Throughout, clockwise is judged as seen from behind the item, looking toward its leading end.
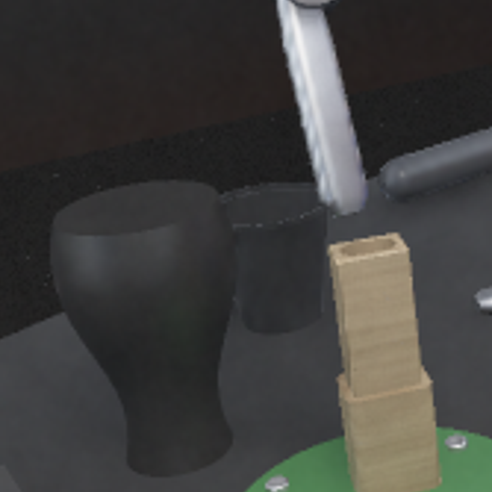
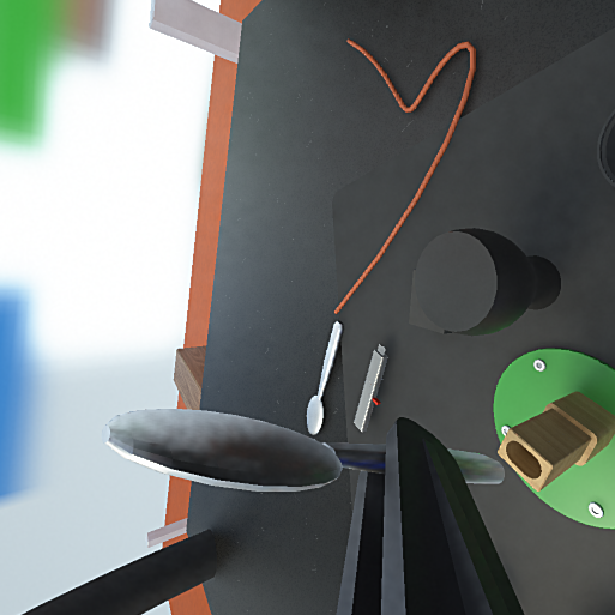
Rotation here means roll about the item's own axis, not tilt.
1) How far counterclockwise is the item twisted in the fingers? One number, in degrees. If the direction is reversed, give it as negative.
22.9
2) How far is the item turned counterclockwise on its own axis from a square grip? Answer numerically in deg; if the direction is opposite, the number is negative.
22.9
